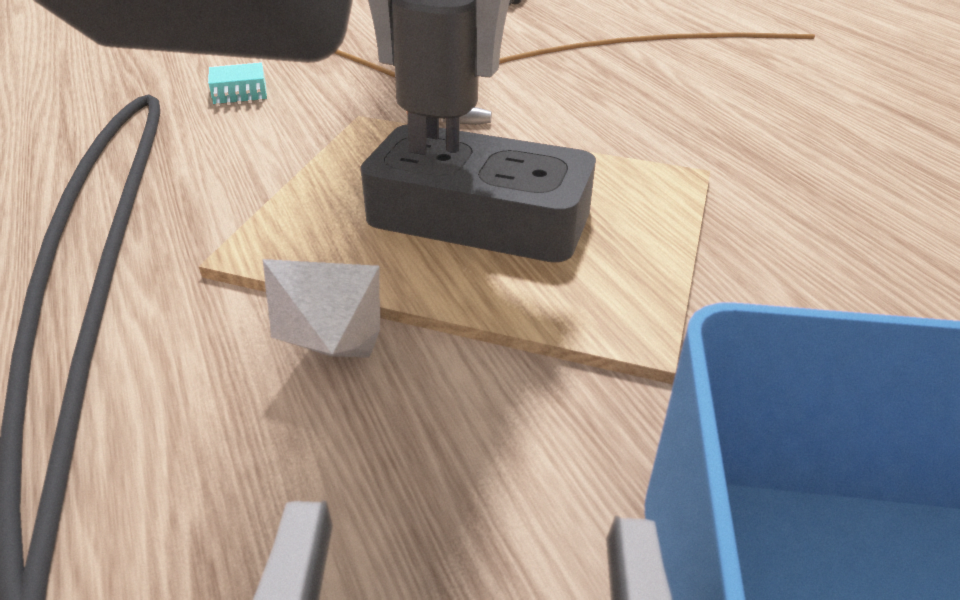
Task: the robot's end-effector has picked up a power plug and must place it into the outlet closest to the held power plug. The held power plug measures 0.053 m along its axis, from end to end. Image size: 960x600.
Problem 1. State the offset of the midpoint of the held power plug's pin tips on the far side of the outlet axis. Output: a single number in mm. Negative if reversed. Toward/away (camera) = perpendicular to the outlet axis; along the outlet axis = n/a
-4
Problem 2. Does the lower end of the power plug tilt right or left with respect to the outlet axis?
Left
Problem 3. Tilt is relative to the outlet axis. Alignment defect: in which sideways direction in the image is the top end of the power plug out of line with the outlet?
Right
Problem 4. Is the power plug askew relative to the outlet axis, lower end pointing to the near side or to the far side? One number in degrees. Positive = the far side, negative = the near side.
0
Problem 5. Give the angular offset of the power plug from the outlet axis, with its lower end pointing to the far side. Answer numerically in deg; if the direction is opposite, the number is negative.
0
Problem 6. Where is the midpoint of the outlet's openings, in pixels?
(428, 154)
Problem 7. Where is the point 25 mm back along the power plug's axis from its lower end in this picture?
(436, 81)
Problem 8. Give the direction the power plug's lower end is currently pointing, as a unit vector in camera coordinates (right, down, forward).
[-0.03, 0.77, 0.64]
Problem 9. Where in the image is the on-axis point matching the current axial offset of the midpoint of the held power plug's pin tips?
(428, 142)
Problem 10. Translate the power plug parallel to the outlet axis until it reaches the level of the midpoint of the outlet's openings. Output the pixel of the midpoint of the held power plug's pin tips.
(437, 160)
